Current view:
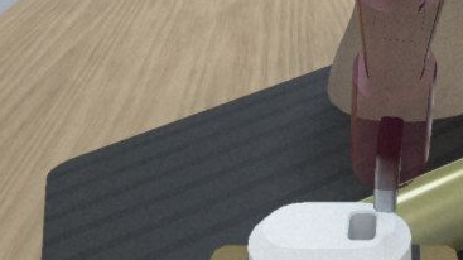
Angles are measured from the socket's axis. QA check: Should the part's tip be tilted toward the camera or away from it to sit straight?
The tip should be tilted 11° toward the camera.
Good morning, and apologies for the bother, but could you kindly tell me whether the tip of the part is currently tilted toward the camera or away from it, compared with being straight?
Away
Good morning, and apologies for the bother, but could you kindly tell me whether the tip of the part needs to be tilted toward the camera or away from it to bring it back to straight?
Toward
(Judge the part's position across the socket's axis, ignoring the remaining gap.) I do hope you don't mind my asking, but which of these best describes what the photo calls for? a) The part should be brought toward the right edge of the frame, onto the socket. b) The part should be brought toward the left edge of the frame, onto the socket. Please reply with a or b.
b
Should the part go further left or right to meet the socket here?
left
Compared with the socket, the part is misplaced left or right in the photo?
Right
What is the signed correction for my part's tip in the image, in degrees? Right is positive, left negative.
3°
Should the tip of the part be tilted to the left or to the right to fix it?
The tip should be tilted to the right.
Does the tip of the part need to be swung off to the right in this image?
Yes.
